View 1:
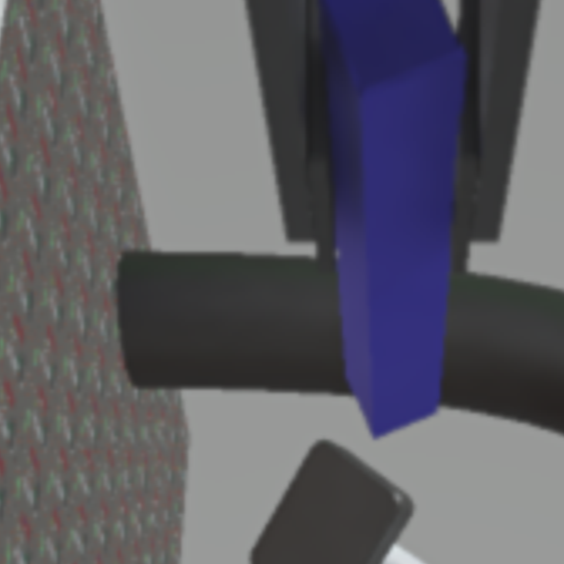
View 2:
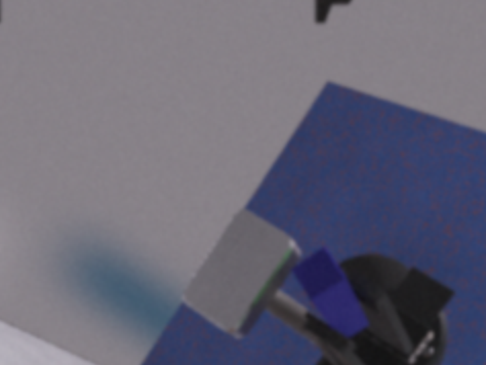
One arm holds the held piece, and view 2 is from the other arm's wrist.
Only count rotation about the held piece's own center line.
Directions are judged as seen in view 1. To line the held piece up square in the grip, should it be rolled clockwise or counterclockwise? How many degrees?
23° clockwise
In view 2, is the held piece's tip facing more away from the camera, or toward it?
toward
